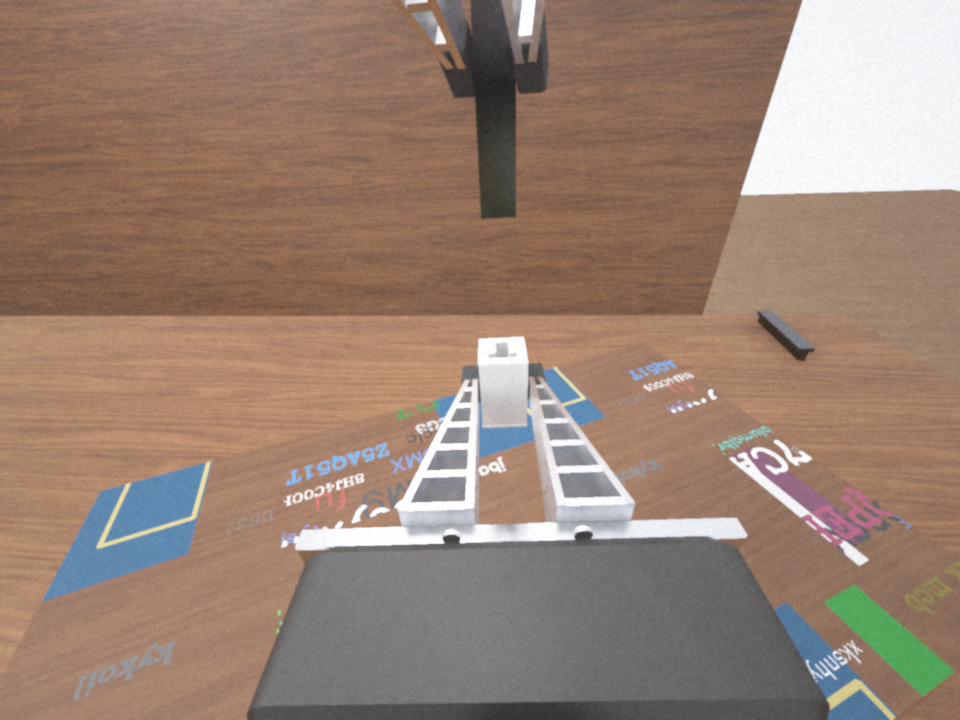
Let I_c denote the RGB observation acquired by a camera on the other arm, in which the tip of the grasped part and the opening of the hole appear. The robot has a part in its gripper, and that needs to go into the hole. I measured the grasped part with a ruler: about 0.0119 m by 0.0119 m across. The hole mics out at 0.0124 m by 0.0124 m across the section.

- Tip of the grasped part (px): (498, 213)
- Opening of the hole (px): (502, 349)
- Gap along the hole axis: 0.055 m
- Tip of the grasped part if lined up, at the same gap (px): (499, 215)
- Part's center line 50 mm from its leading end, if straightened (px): (493, 26)
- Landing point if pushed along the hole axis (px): (501, 346)
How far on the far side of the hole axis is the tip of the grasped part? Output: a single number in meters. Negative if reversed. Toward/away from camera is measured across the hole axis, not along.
0.003
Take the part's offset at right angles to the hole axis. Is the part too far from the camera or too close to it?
Too far from the camera, by 3 mm.
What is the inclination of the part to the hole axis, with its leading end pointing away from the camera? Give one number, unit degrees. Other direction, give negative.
-0.2
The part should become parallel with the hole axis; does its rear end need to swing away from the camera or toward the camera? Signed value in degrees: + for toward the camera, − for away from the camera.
0.2
